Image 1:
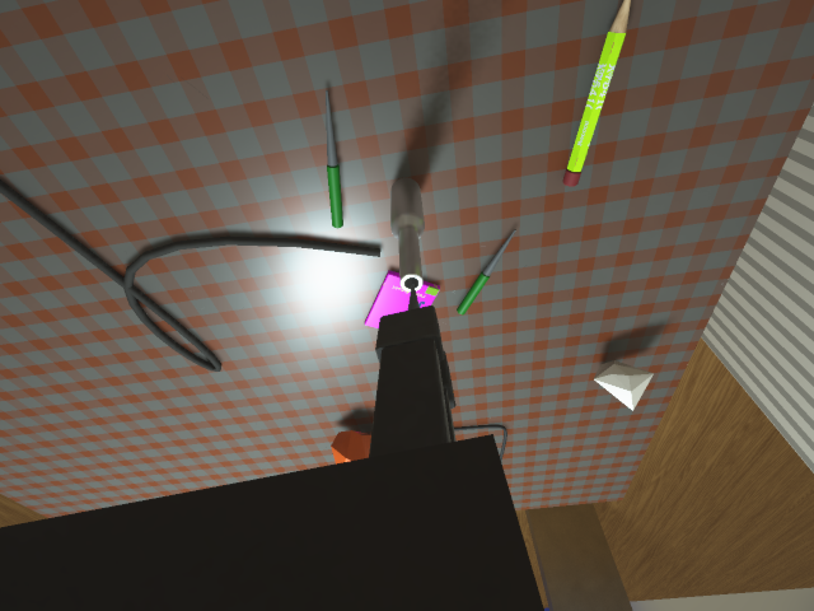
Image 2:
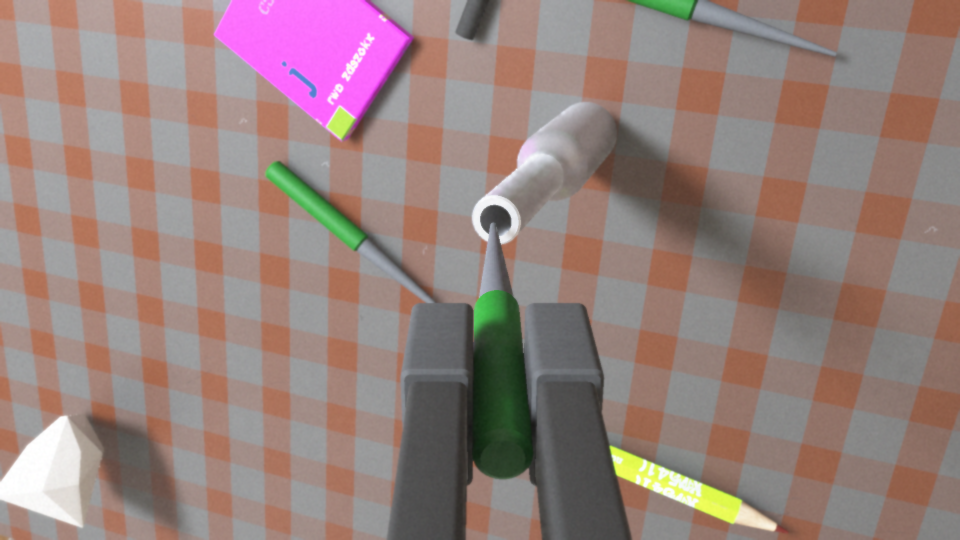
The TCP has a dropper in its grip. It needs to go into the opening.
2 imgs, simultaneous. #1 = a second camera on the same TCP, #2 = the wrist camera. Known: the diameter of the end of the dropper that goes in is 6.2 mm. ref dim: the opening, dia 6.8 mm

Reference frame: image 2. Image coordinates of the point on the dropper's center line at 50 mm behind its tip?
[498, 340]

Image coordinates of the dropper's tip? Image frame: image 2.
[493, 225]

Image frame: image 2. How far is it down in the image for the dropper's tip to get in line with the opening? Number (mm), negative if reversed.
-1

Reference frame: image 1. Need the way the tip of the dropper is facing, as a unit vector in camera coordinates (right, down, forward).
[0.00, -0.39, 0.92]

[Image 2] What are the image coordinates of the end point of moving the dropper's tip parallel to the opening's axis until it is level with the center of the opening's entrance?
[495, 223]

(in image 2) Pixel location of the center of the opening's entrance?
[495, 220]

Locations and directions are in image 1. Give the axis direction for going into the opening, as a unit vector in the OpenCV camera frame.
[-0.03, -0.66, 0.75]

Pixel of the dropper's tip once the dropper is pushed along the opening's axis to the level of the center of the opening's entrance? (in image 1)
[412, 283]

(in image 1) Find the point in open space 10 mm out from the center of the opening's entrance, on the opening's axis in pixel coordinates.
[412, 297]

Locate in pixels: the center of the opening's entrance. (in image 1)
[411, 283]

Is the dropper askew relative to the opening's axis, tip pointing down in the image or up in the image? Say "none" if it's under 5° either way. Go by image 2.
none

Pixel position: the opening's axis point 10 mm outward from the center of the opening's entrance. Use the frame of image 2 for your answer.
[480, 235]

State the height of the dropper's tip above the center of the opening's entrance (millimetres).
1 mm

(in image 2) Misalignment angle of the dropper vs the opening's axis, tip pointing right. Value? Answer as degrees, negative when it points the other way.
-18

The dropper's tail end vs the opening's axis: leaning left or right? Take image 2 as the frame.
Right

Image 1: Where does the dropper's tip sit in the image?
[412, 285]
